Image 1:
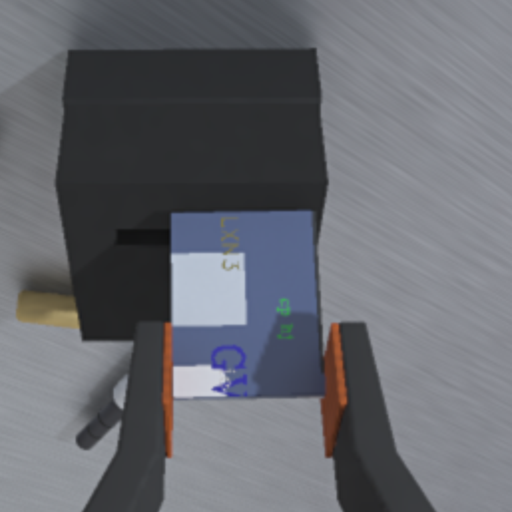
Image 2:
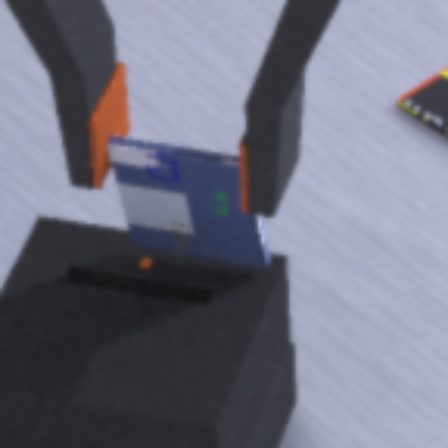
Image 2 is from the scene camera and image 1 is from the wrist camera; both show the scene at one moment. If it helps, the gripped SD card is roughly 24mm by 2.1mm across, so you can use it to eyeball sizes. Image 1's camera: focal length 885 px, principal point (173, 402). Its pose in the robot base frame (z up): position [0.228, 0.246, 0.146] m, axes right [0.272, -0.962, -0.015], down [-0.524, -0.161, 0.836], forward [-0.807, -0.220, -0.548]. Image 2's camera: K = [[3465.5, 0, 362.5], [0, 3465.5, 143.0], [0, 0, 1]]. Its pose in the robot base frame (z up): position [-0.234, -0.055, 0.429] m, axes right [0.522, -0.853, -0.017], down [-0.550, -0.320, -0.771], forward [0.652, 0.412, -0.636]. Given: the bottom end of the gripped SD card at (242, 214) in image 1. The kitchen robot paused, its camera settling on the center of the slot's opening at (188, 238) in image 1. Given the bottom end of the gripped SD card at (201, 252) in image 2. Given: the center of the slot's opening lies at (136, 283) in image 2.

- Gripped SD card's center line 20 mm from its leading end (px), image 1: (246, 326)
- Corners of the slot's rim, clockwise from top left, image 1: (114, 230), (262, 230), (261, 246), (116, 246)
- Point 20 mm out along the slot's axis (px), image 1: (188, 328)
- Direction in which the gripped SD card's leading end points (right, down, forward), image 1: [-0.01, -0.96, 0.27]
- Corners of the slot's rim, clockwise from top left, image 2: (68, 264), (213, 287), (206, 303), (60, 279)
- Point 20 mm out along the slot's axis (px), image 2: (129, 194)
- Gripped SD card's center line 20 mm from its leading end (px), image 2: (187, 190)
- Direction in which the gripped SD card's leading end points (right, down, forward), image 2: [0.08, 0.54, 0.84]
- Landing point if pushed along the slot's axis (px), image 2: (201, 261)
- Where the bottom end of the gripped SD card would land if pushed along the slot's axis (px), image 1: (242, 205)
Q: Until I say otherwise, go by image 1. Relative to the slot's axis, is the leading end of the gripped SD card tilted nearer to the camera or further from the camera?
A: Nearer
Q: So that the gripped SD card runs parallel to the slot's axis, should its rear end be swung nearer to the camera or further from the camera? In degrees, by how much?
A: Nearer, 18 degrees
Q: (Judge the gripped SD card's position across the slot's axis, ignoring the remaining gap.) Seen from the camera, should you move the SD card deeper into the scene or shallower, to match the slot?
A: Deeper
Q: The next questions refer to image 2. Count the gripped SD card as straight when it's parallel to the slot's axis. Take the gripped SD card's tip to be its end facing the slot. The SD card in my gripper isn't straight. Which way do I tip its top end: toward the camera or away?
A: Away from the camera.
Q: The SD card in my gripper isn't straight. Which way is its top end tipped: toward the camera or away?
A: Toward the camera.
